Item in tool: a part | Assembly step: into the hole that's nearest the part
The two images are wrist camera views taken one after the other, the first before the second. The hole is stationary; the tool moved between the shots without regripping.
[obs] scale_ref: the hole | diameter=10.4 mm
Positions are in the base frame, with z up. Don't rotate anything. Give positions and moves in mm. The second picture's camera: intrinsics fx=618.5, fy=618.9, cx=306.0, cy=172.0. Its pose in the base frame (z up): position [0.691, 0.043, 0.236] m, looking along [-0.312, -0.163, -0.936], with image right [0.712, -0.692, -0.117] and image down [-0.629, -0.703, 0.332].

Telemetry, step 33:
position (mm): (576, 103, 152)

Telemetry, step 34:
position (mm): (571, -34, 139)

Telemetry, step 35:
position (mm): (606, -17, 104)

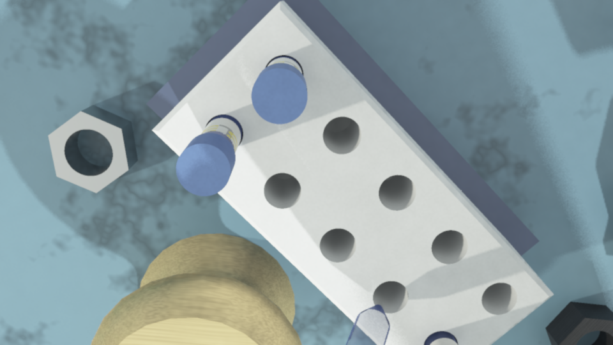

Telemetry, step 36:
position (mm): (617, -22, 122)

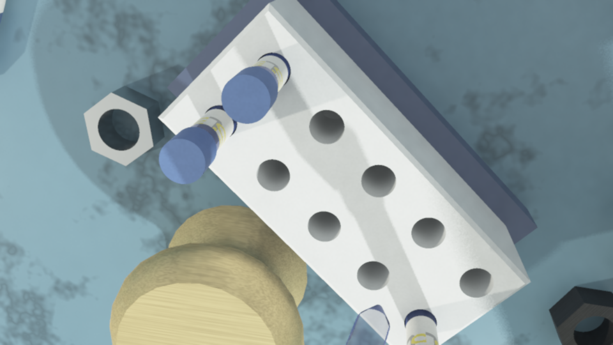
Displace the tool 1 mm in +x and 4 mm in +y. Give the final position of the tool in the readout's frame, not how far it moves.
(618, -18, 122)

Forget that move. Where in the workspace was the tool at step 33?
(576, 103, 152)

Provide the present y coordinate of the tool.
-22 mm
